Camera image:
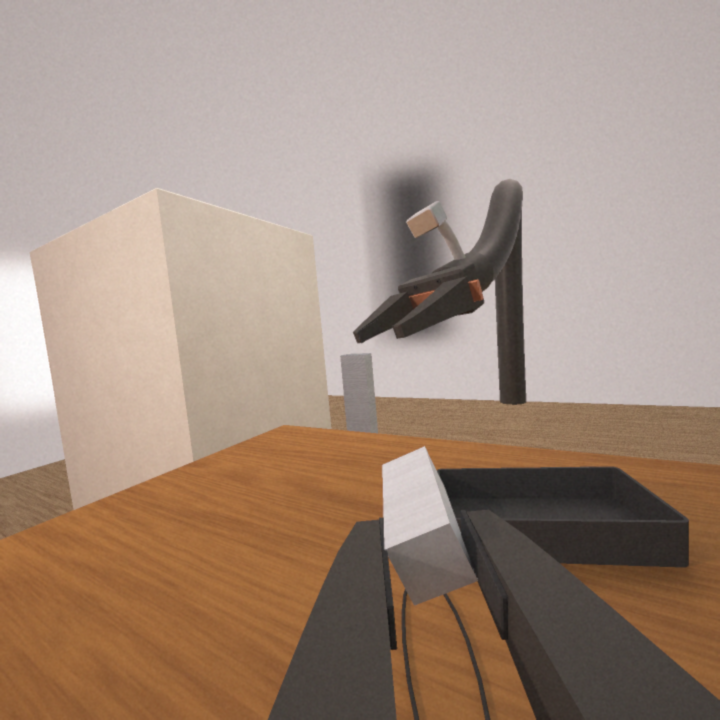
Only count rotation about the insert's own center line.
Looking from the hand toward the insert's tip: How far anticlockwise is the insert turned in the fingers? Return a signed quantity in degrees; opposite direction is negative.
21
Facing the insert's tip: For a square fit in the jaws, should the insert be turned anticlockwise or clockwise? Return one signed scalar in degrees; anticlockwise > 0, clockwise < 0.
21
